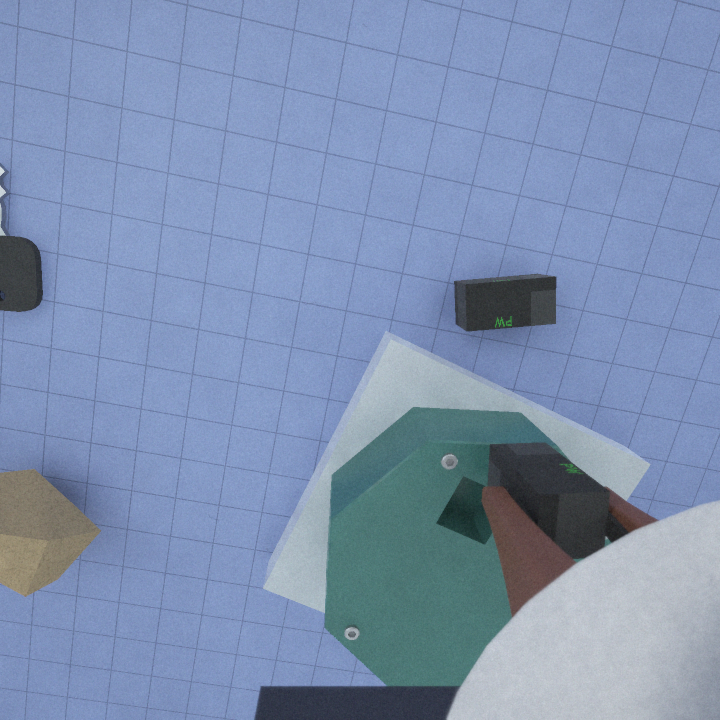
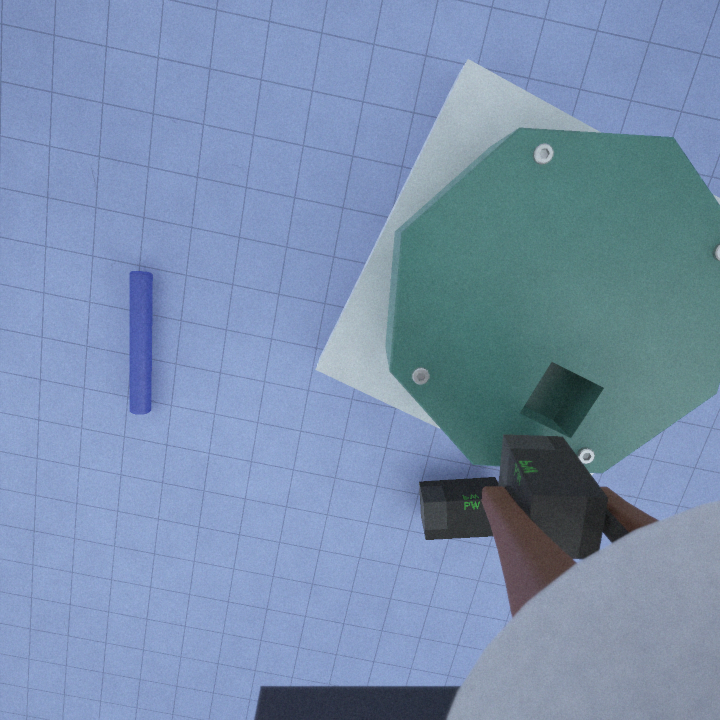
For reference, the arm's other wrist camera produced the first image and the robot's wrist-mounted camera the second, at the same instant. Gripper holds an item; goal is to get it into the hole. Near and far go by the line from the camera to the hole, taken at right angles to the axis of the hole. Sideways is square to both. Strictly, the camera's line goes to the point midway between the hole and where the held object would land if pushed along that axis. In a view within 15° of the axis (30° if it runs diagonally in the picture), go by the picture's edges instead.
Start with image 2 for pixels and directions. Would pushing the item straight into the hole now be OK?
Not yet. Tilt the item's tail end 3° right, pivoting on its tip. Roll it 26° clockwise, as seen from its tail end. Shift the item 9 mm right and 16 mm up in the image. Then guide it straight in.
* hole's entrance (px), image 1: (474, 511)
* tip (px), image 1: (515, 470)
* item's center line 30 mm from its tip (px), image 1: (571, 526)
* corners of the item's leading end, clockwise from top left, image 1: (489, 444), (545, 442), (541, 495), (486, 497)
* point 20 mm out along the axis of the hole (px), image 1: (495, 551)
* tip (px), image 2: (529, 461)
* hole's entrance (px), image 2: (561, 400)
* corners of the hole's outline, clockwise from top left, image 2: (551, 361), (604, 387), (570, 438), (519, 413)
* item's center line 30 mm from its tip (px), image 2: (565, 527)
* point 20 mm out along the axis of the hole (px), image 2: (593, 428)
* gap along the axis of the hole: 6 mm
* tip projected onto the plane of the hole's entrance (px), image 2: (523, 452)
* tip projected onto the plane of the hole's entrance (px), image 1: (508, 461)
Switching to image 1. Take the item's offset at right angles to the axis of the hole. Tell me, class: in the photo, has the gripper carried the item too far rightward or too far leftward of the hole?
It has carried it too far rightward.
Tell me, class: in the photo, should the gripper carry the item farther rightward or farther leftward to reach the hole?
It should carry it farther leftward.
